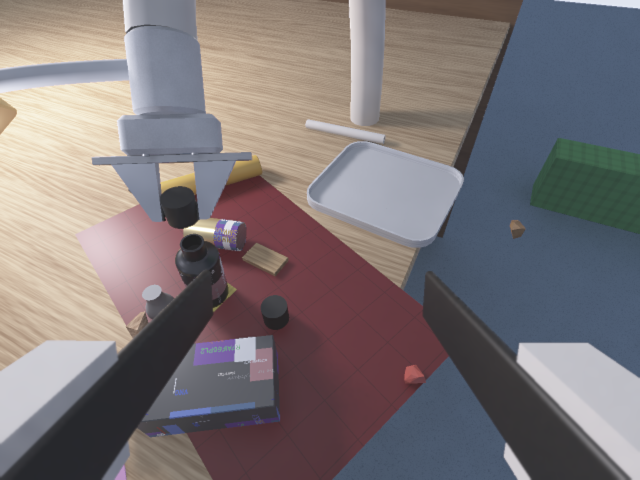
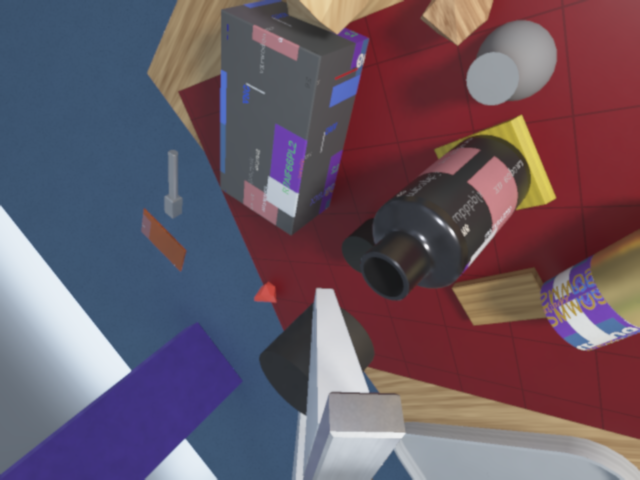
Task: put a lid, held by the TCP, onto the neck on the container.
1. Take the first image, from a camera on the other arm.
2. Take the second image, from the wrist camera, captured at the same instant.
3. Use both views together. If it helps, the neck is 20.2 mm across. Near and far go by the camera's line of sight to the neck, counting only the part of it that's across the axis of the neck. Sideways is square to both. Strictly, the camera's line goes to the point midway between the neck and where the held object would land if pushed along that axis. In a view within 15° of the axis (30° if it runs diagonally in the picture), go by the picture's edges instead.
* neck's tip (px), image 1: (191, 242)
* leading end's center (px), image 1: (183, 217)
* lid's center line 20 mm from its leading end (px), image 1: (177, 199)
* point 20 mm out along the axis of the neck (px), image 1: (186, 227)
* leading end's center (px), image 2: (340, 333)
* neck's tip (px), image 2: (382, 277)
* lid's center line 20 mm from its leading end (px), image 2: (297, 380)
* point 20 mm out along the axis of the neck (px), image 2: (347, 312)
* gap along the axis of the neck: 28 mm
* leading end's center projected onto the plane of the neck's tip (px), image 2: (390, 281)
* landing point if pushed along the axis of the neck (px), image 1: (191, 239)

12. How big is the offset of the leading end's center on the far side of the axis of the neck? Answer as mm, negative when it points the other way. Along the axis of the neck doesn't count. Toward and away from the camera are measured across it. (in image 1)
3

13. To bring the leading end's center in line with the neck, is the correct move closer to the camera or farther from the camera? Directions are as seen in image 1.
closer

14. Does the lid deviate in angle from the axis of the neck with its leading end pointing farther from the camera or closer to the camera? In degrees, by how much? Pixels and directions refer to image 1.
closer, 2°

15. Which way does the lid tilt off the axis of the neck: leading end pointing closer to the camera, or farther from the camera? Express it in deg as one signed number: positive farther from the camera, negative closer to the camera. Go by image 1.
-2
